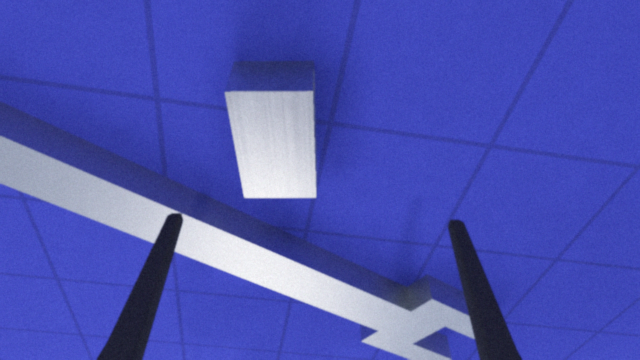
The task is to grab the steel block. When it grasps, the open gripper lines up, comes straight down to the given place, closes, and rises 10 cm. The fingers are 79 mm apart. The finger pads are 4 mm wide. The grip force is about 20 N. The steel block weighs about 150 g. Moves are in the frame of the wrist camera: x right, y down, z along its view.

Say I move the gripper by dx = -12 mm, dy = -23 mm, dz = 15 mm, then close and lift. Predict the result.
It's held firmly, and lifts cleanly.
